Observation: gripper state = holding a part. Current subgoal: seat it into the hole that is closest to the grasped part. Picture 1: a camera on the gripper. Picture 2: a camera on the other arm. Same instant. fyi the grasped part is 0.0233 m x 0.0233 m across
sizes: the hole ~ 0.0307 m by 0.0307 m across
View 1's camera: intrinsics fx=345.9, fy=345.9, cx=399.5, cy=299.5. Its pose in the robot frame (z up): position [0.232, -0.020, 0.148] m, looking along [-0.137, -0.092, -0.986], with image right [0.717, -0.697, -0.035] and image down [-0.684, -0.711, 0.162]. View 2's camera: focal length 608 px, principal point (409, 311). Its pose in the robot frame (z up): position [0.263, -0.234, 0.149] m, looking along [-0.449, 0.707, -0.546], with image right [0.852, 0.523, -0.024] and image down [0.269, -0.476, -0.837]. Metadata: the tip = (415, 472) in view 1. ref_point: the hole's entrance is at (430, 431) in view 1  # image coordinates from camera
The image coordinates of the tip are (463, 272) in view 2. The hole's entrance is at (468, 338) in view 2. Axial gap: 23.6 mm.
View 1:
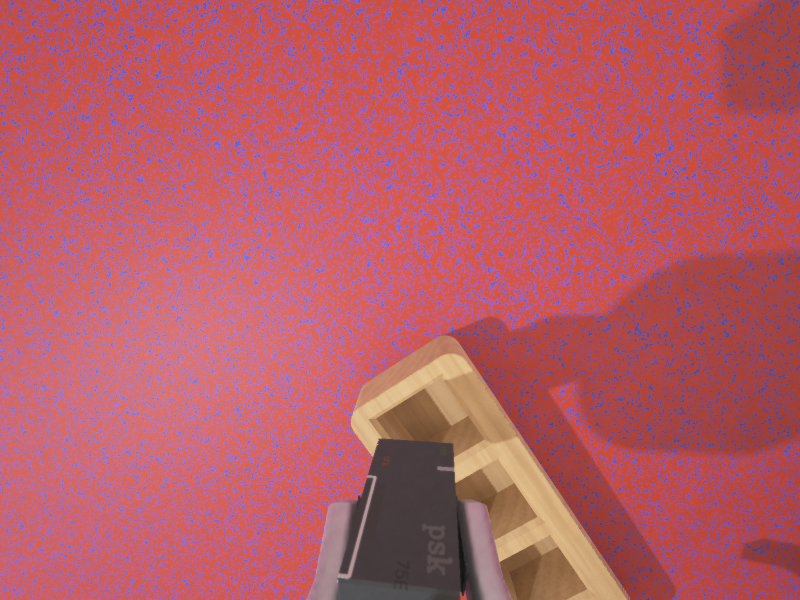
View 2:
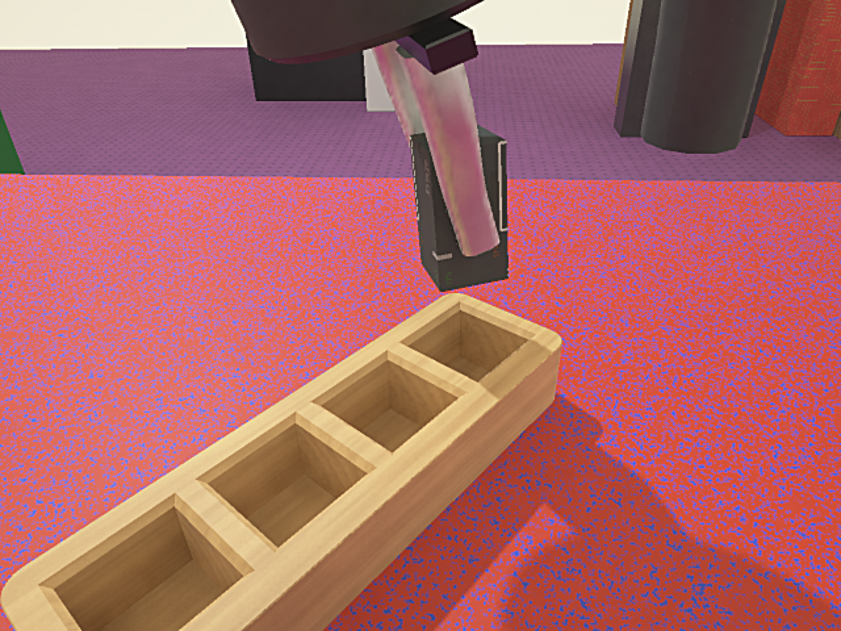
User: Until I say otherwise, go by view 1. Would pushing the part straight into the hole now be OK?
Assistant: Not yet. Tilt the part's back end 5 deg right and 3 deg towards the camera, pivoting on its tip. Roll it 34 deg counterclockwise, as seen from its back end. Move the part 6.1 mm right. Then slide it straight in.

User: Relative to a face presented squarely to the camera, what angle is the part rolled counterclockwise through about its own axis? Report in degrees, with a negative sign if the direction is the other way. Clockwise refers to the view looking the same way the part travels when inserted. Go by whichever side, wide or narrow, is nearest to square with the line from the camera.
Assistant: 5

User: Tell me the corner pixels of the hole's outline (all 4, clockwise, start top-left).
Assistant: (375, 420), (442, 379), (485, 442), (419, 481)

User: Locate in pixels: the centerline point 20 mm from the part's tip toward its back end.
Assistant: (409, 524)

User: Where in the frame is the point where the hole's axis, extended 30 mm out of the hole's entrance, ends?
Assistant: (435, 485)

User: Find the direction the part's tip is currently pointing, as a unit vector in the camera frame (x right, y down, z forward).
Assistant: [0.12, -0.21, 0.97]

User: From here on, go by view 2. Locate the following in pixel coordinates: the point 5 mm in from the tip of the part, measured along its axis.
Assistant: (462, 258)

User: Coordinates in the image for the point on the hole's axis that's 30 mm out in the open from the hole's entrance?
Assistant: (471, 263)

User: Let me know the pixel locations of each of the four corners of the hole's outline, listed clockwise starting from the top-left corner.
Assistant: (406, 341), (460, 305), (529, 335), (477, 377)

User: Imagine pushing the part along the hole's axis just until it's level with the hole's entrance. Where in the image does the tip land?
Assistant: (461, 329)

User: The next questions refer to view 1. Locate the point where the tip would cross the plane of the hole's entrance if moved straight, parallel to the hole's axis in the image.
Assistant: (414, 432)

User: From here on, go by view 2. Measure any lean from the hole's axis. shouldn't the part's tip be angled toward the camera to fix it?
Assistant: no

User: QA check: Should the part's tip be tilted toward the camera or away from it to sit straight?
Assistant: The tip should be tilted 4° away from the camera.
